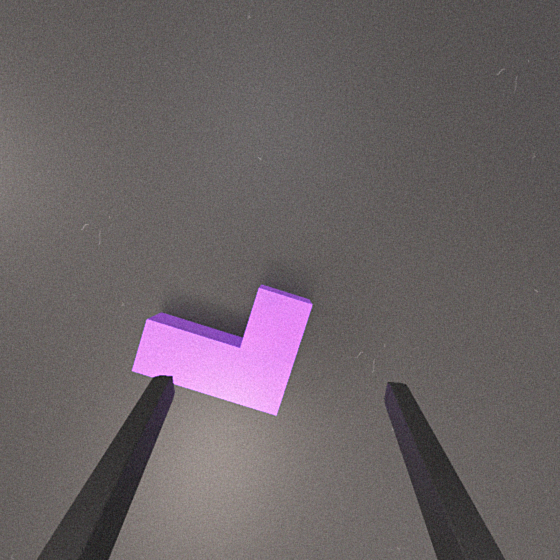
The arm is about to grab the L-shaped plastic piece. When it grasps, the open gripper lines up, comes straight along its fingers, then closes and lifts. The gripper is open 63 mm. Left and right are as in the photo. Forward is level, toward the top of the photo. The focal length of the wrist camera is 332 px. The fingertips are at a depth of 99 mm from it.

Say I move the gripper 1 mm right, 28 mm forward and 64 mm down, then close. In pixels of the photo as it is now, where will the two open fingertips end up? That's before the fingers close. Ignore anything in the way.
(218, 276) and (349, 280)

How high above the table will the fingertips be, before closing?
18 mm

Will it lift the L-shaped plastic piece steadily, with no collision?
No.

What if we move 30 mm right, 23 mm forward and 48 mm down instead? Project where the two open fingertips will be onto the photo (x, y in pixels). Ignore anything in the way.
(277, 291) and (422, 296)

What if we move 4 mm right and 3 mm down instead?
(190, 380) and (395, 386)
